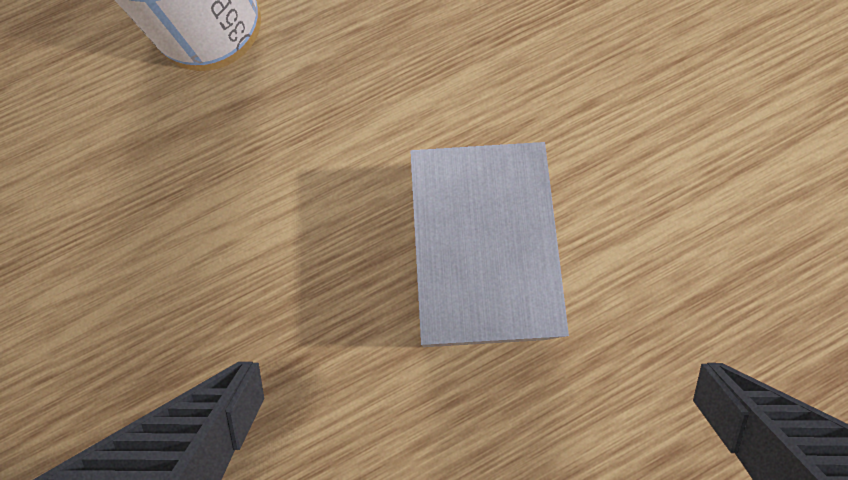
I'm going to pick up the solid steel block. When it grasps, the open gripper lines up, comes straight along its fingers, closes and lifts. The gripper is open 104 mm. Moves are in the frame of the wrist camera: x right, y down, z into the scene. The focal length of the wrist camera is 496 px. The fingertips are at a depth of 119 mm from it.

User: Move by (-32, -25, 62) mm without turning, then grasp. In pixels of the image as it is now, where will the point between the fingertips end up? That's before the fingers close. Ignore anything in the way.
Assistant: (371, 264)

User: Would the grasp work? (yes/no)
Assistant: no

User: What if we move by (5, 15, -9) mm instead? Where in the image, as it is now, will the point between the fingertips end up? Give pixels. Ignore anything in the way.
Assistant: (501, 459)

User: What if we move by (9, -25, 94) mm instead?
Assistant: (474, 260)

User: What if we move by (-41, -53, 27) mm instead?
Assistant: (328, 175)

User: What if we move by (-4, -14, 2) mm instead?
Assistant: (458, 321)
